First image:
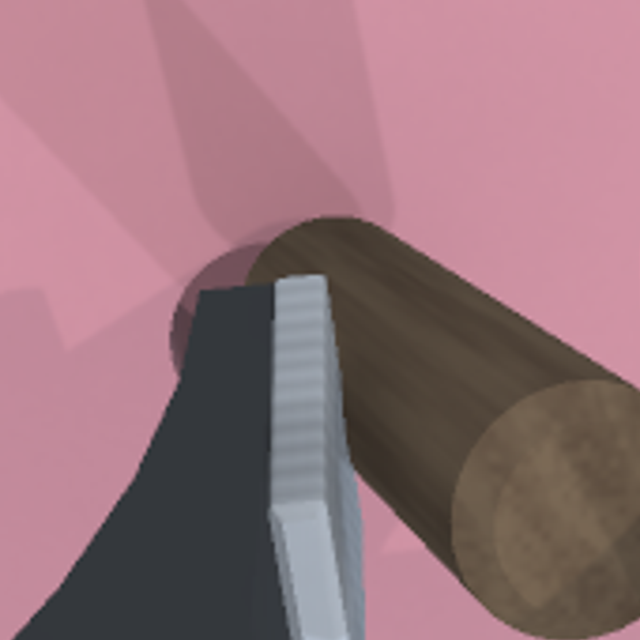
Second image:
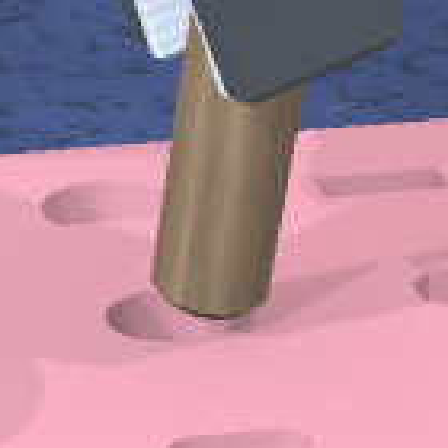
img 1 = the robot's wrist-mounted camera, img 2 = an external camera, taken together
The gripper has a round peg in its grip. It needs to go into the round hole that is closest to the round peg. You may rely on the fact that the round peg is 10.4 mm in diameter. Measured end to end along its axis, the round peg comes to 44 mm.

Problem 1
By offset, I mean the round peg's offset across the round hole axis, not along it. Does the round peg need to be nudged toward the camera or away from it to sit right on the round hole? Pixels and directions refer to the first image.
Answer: Away from it

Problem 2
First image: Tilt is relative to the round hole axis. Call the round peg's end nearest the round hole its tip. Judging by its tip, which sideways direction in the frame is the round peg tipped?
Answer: Left

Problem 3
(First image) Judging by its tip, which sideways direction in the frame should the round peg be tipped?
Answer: Right

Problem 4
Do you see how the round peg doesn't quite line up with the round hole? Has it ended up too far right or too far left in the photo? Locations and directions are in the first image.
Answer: It's ended up too far right.

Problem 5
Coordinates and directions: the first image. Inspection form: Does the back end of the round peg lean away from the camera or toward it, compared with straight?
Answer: The back end leans 6° toward the camera.

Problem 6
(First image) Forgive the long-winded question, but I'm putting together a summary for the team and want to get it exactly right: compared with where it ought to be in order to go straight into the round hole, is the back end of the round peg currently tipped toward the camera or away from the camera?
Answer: Toward
